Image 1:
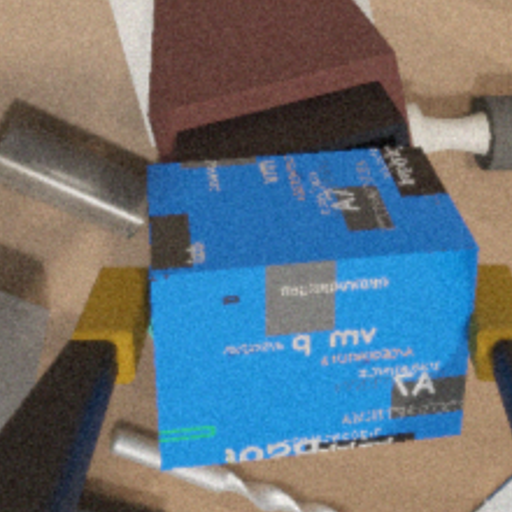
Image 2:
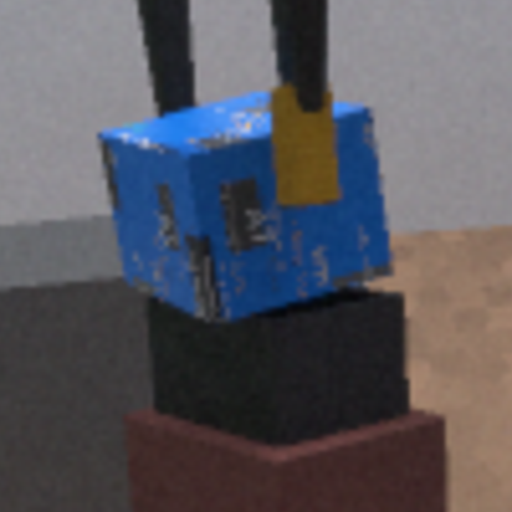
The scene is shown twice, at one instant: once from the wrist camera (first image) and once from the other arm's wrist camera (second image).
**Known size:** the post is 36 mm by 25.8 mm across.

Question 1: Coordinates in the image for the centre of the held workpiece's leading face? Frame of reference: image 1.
(286, 241)

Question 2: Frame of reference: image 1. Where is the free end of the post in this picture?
(310, 225)

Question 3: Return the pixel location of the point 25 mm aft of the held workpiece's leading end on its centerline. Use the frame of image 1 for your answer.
(314, 353)

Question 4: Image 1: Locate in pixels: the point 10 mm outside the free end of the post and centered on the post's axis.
(320, 257)

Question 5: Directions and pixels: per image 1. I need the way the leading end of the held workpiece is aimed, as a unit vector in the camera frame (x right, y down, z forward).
[-0.16, -0.37, 0.92]

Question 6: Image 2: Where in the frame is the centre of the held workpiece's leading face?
(252, 279)

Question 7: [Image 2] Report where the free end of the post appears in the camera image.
(270, 296)

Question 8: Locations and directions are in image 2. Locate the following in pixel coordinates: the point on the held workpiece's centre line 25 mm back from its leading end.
(228, 129)

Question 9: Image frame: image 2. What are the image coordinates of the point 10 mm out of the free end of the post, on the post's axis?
(266, 235)

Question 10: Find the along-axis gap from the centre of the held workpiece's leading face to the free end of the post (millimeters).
2.4 mm

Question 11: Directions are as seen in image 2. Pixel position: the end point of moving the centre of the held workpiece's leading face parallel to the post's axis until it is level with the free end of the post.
(253, 293)

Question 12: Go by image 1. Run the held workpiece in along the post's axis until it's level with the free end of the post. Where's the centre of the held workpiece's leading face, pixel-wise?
(284, 234)

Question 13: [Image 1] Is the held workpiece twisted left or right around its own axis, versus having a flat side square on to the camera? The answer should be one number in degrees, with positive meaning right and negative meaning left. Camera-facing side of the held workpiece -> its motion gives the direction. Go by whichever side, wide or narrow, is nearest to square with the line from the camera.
12

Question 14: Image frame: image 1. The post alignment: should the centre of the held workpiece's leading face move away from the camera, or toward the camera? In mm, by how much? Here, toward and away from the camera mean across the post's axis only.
toward, 0.2 mm

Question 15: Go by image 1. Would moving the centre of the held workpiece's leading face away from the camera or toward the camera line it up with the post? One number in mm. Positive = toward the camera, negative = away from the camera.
0.2

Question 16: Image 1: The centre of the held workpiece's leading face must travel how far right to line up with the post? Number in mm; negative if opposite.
4.3

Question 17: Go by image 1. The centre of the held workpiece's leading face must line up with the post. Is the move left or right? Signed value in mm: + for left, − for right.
-4.3

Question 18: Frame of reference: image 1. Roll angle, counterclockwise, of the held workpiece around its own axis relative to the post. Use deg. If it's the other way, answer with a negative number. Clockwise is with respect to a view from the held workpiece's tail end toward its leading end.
-12

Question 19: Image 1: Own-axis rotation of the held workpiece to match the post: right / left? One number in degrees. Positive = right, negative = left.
-12

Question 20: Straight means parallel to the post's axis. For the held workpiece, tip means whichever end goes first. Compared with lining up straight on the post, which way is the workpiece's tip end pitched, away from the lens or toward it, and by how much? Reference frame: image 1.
Toward the lens, 7°

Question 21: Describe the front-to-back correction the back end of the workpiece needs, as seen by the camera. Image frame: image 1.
Leaning toward the camera

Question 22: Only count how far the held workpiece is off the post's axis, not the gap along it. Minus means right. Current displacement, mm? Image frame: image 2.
2.8 mm

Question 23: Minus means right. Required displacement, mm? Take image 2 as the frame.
-2.8 mm
